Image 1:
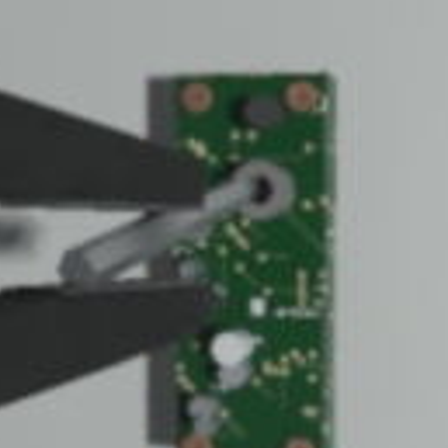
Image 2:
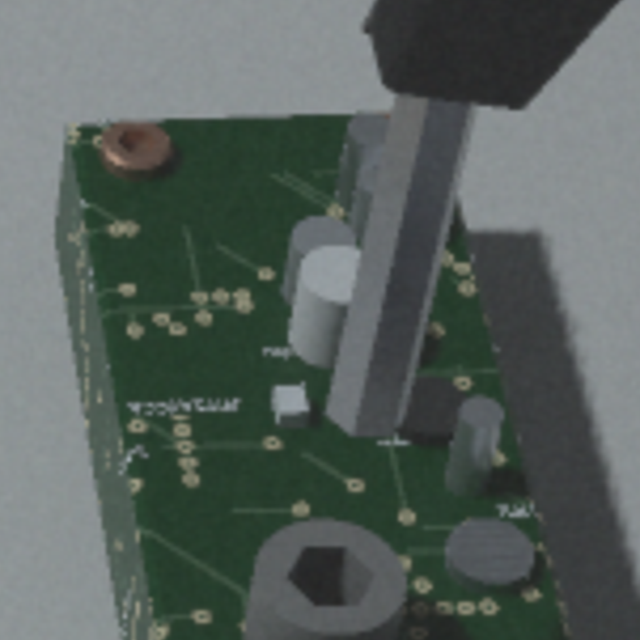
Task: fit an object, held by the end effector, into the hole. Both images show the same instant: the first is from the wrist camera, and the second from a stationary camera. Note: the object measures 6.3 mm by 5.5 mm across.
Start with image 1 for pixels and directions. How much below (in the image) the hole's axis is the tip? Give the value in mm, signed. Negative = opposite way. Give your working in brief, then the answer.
Tip at (235,192), hole at (258,189)
Gap along the axis ≈ 18.4 mm
Pushed straight in, it lands at (256,192)
Its miss has a component of 3.0 px toward the bottom of the picture
Scale that way ≈ 4.8 px/mm
Offset = 3.0 / 4.8 = 0.6 mm
Answer: +0.6

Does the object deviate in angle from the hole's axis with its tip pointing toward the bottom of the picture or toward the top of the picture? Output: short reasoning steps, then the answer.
Tip at (235,192)
50 mm back along its center line: (134,242)
If it were straight, that would be at (154,190)
The difference has a component of 52.2 px toward the bottom of the picture
At about 6.85 px/mm, that's 52.2 / 6.85 = 7.6 mm
Its rear end leans asin(7.6 / 50) = 9° that way, so its tip points toward the top of the picture
Answer: Up

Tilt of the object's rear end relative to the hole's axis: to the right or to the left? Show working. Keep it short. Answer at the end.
Tip at (235,192)
50 mm back along its center line: (134,242)
If it were straight, that would be at (154,190)
The difference has a component of 22.6 px to the left
At about 6.44 px/mm, that's 22.6 / 6.44 = 3.5 mm
Its rear end leans asin(3.5 / 50) = 4° that way, so its tip points to the right
Answer: Left
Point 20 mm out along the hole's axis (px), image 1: (235,189)
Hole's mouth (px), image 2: (330,576)
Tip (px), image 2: (364,418)
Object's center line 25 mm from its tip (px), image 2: (424,155)
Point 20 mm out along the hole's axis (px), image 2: (364,410)
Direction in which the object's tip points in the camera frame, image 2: [-0.04, 0.78, 0.62]
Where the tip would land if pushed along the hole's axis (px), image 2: (333,570)

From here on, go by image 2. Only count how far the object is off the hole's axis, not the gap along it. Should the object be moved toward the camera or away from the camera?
toward the camera

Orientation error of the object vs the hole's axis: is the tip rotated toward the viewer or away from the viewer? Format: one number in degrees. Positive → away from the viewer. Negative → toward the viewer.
-10

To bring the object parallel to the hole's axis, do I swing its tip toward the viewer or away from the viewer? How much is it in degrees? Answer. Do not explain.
Away, 10 degrees
